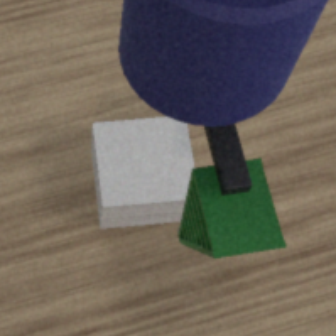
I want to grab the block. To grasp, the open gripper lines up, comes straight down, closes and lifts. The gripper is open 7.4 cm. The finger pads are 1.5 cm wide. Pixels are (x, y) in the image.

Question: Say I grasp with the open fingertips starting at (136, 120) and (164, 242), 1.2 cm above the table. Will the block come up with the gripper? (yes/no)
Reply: yes
